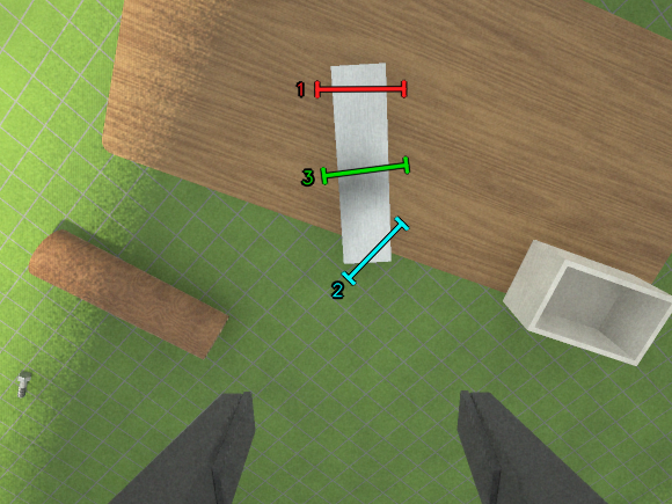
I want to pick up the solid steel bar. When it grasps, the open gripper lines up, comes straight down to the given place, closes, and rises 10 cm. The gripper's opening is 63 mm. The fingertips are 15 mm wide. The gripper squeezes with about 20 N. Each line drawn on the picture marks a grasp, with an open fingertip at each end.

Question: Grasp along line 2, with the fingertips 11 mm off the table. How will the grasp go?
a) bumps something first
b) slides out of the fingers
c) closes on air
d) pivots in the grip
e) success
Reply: b
